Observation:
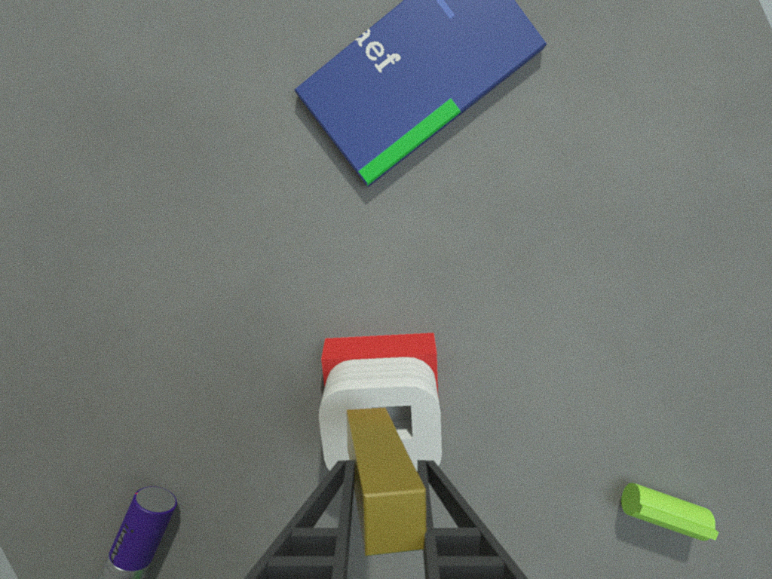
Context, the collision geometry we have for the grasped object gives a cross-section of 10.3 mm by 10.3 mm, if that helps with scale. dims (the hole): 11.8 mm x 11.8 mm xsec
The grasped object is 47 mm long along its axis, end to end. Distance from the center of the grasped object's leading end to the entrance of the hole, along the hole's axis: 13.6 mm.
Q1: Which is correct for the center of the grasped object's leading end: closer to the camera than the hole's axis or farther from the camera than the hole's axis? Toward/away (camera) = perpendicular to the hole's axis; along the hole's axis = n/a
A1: closer

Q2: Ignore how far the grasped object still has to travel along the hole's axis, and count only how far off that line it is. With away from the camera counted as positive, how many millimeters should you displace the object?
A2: 8.1 mm

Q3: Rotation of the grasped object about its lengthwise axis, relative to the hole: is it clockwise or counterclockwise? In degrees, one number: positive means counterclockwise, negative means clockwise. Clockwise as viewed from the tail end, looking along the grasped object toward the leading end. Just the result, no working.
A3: -4

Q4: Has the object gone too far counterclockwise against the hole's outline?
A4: No

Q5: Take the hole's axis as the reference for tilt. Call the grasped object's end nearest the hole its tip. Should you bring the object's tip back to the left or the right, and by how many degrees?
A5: The right, 8°

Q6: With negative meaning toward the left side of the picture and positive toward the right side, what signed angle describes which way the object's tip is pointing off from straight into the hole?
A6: -8°

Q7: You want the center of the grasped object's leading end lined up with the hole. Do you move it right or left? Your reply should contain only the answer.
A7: right

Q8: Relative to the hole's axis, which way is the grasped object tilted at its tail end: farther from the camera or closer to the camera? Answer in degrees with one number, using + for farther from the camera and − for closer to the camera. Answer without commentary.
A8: -18

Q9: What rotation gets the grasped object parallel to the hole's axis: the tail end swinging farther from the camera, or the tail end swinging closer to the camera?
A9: farther

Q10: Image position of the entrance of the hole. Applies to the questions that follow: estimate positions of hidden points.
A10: (392, 423)

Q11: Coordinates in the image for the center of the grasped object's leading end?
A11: (366, 427)

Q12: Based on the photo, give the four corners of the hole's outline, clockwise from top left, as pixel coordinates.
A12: (371, 407), (411, 405), (412, 438), (374, 440)

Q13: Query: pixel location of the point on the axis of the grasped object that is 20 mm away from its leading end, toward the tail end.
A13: (375, 457)

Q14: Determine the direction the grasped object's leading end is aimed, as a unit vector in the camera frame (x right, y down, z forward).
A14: [-0.14, -0.04, 0.99]

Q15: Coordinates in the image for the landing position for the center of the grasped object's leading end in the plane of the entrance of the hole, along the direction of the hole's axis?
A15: (368, 398)
